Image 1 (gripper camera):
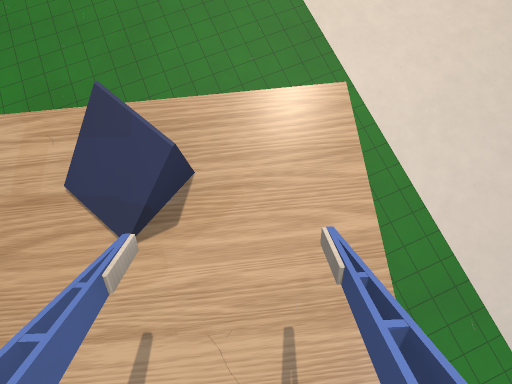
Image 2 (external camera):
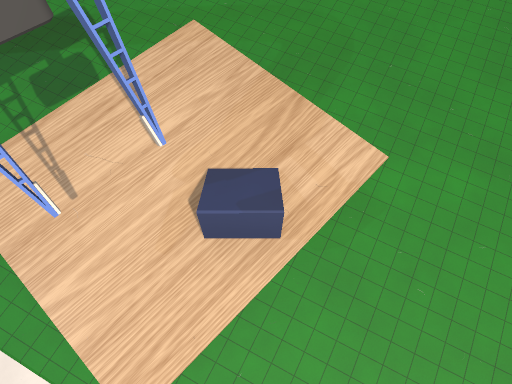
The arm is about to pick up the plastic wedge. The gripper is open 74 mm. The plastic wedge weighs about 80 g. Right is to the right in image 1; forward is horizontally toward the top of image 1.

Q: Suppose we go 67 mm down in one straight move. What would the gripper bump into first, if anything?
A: The table
